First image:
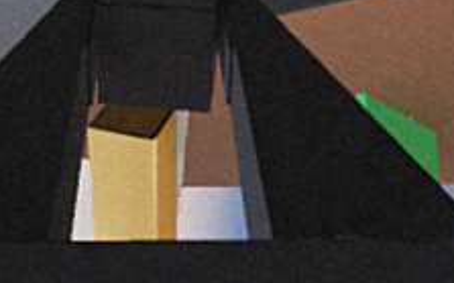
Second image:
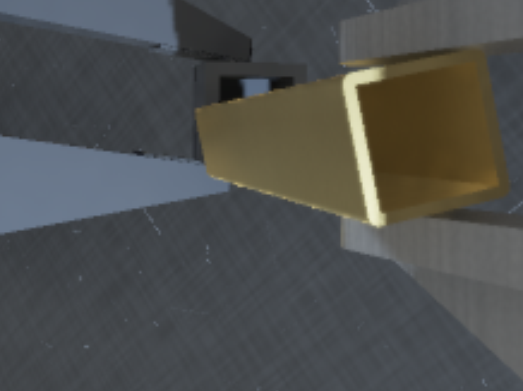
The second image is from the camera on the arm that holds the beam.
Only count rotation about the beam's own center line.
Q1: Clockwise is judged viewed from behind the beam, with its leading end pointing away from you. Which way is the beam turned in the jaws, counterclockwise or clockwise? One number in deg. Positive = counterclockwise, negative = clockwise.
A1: 11
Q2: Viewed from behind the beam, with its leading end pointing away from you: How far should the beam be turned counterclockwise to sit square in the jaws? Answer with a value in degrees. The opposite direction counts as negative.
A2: -11
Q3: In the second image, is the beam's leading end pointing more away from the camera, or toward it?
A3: away
